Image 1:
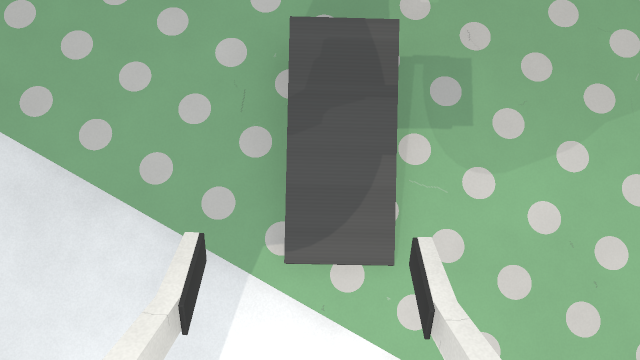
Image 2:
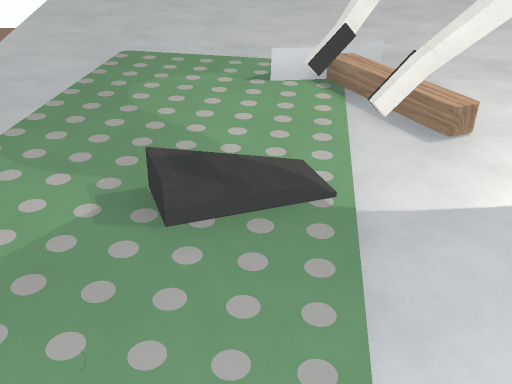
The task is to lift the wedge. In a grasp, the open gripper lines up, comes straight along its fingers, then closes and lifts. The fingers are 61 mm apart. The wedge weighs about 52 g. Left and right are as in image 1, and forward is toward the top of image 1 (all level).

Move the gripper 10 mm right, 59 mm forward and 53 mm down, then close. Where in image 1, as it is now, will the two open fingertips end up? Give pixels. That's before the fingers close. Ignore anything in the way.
(258, 117) and (406, 121)

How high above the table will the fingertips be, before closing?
7 mm

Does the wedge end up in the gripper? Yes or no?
Yes

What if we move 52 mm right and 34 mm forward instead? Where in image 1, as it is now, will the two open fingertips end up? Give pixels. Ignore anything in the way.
(378, 139) and (571, 143)

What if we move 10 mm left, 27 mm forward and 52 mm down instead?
(205, 194) and (359, 197)
